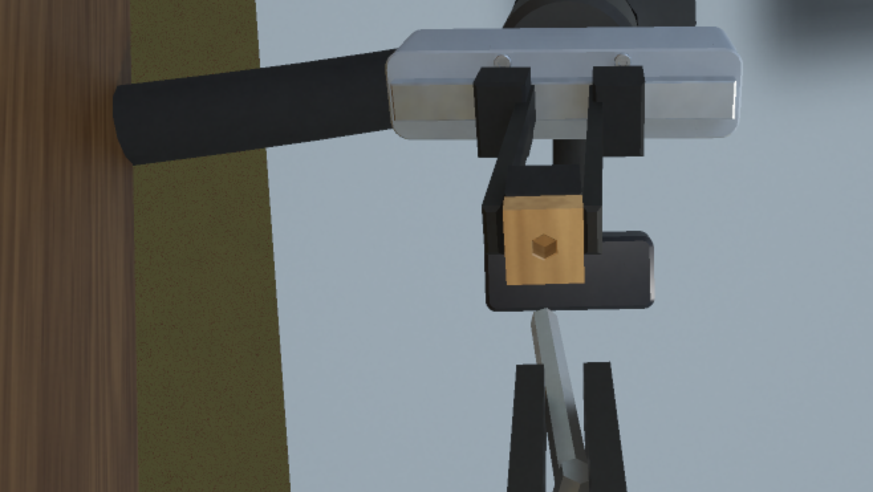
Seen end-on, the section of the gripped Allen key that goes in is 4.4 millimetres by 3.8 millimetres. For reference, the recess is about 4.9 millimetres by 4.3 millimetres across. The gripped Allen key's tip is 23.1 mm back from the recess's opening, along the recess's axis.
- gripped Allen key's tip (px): (543, 318)
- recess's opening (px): (544, 247)
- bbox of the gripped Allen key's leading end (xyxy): [530, 307, 556, 329]
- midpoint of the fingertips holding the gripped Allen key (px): (564, 392)
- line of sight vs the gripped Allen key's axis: 32 deg
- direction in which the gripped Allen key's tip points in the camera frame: [-0.13, -0.41, 0.90]
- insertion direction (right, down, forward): [-0.03, -0.40, 0.92]
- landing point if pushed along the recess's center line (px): (544, 253)
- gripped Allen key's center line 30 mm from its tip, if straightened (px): (542, 441)
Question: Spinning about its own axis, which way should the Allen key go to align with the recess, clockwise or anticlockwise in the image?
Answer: It should go anticlockwise.
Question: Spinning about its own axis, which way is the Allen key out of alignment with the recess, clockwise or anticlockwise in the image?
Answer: It's out clockwise.
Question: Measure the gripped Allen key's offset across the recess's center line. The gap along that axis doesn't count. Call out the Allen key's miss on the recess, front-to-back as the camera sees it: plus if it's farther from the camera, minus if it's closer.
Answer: +1.2 mm
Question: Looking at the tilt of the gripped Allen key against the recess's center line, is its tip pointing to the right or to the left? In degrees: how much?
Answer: left, 6 deg
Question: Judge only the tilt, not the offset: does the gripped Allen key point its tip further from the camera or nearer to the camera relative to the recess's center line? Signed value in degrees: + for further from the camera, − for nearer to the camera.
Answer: -1
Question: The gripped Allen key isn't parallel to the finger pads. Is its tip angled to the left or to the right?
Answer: left
